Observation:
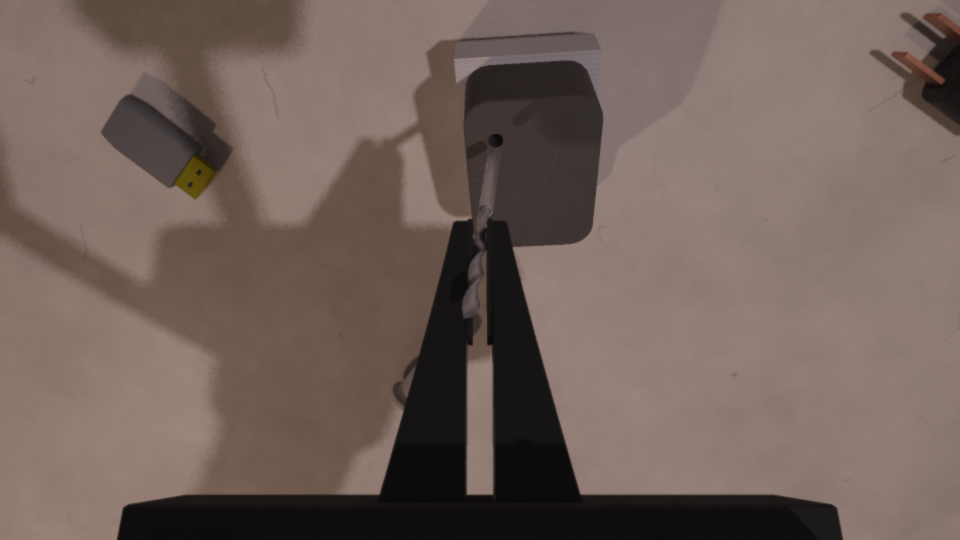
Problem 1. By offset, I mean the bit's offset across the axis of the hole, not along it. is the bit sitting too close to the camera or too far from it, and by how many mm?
too close to the camera, 0.8 mm

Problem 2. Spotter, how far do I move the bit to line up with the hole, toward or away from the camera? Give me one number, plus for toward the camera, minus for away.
-0.8 mm

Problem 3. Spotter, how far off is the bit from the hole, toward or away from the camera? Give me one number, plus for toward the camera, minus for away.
+0.8 mm

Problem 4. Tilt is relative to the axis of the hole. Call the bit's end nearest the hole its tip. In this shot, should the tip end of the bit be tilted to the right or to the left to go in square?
It should be tilted to the left.

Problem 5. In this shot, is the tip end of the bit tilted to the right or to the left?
It's tilted to the right.

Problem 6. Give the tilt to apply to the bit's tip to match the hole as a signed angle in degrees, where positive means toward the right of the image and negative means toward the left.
-6°
